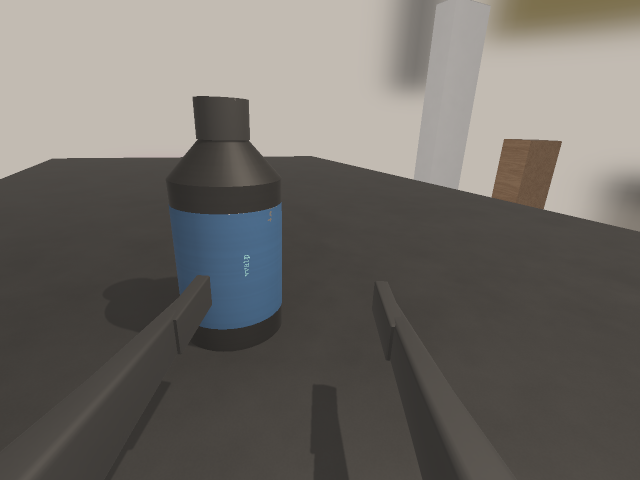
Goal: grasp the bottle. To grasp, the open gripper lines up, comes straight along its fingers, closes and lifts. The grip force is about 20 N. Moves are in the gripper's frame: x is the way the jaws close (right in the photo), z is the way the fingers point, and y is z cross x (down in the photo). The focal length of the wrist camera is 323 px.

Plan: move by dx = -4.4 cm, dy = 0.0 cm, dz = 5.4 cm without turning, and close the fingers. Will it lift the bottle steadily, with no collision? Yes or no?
Yes

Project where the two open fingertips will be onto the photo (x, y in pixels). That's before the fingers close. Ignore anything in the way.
[166, 242] and [284, 246]

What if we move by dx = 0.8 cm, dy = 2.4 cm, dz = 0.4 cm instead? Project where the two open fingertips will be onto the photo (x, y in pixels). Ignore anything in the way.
[234, 332] and [383, 337]

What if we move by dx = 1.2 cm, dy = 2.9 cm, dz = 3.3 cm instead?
[255, 309] and [380, 313]

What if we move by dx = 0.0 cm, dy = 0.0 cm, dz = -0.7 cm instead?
[205, 298] and [375, 304]
